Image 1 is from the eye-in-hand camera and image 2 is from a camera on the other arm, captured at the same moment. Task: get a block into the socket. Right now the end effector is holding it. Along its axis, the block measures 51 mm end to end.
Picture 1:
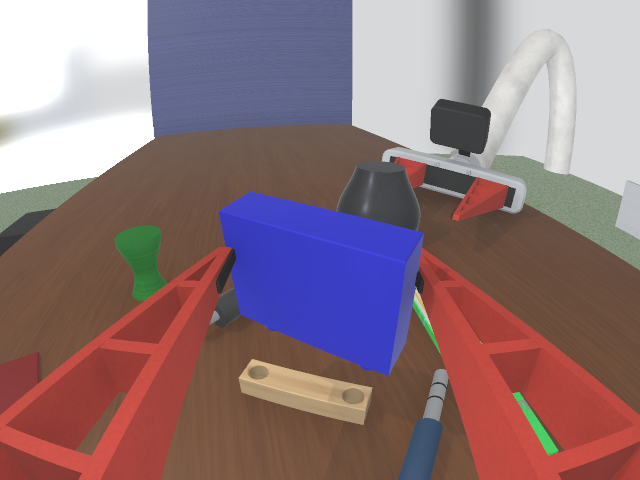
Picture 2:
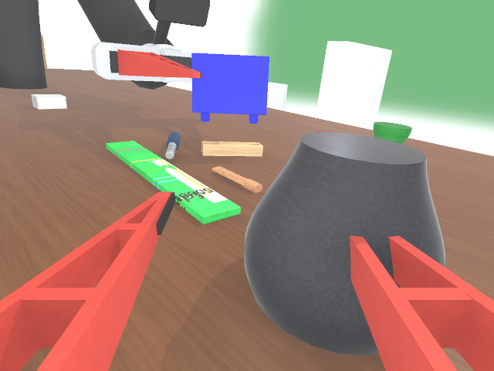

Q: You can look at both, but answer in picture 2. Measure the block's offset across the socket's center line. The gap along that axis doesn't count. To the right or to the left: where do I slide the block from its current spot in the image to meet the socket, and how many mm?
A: To the right, 3.8 mm
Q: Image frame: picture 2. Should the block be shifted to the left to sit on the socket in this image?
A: No
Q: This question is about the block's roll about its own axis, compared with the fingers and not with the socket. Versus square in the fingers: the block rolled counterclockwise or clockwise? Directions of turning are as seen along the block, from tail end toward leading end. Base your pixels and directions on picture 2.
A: clockwise
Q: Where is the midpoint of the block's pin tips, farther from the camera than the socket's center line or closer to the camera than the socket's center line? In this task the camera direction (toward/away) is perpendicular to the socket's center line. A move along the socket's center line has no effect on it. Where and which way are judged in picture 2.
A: closer
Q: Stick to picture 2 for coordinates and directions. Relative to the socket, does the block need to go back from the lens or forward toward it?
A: Back from the lens, 5.4 mm.
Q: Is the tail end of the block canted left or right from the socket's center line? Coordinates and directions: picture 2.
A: left
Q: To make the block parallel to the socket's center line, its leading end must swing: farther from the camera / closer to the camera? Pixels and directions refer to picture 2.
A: farther
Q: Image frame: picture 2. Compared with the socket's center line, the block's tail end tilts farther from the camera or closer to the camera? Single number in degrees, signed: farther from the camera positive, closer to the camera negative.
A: 7
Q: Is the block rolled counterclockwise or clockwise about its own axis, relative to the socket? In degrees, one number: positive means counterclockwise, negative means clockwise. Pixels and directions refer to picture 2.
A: -12
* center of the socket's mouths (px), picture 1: [304, 383]
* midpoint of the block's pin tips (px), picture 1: [319, 343]
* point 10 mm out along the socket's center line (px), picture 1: [303, 365]
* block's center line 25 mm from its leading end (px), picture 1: [317, 291]
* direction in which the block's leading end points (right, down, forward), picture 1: [0.03, 0.85, 0.53]
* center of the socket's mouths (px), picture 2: [232, 143]
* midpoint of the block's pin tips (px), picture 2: [229, 122]
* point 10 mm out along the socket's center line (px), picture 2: [233, 131]
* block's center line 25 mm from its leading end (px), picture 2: [230, 90]
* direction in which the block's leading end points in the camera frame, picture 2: [-0.04, 0.97, 0.25]
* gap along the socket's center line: 18.7 mm
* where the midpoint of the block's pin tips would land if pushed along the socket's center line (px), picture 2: [227, 144]
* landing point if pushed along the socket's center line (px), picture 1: [319, 378]
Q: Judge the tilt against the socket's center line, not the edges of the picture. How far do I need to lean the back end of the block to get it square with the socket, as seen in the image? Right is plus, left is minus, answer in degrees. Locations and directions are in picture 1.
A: 2°
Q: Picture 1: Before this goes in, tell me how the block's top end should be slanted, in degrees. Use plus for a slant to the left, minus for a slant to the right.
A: -2°
